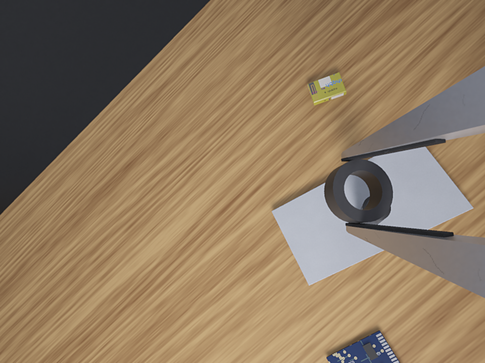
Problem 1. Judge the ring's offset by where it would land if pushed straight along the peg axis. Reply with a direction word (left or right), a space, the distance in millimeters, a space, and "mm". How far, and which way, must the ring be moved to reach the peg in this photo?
right 14.7 mm
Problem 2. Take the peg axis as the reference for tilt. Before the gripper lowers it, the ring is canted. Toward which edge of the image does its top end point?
Right
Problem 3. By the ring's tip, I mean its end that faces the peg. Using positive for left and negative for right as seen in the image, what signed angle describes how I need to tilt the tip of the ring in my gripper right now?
-25.8°
